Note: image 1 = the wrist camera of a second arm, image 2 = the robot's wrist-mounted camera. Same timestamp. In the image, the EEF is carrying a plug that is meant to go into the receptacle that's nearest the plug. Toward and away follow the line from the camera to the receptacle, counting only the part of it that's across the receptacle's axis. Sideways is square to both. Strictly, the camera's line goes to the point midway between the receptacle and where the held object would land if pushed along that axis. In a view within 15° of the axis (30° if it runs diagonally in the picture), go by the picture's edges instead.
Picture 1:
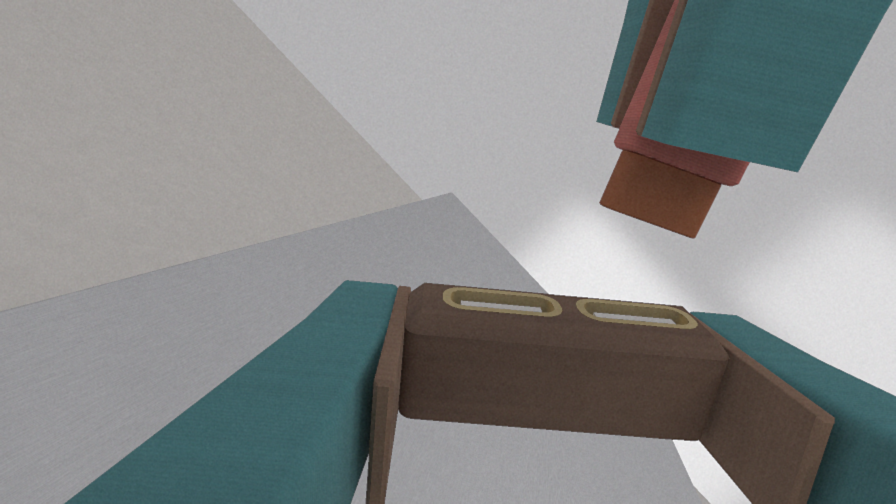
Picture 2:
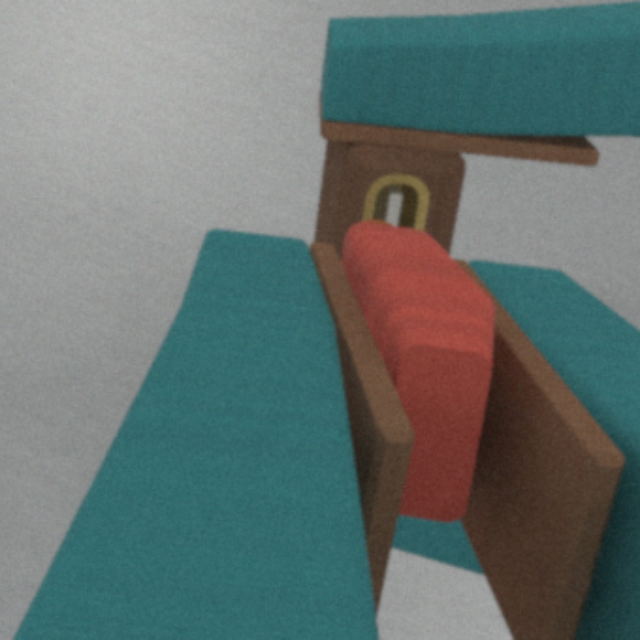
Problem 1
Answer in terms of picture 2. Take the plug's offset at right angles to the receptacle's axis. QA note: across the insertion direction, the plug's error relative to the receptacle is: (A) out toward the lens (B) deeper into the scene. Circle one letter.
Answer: A
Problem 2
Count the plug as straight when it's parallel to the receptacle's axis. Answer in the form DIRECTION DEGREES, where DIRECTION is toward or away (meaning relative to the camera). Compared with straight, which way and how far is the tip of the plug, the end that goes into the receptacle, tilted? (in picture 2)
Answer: away 14
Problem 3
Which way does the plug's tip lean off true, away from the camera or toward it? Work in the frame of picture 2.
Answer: Away
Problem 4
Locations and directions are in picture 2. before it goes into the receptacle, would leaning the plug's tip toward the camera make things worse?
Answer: no
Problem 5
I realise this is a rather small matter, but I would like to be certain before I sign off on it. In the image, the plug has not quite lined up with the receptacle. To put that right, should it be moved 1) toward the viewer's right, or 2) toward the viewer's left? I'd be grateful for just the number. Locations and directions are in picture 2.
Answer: 1
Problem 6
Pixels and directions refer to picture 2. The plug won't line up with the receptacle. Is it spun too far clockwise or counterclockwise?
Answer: It's spun 3° too far clockwise.
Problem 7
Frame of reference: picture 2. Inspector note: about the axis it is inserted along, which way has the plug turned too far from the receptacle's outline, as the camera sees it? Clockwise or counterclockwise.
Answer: clockwise
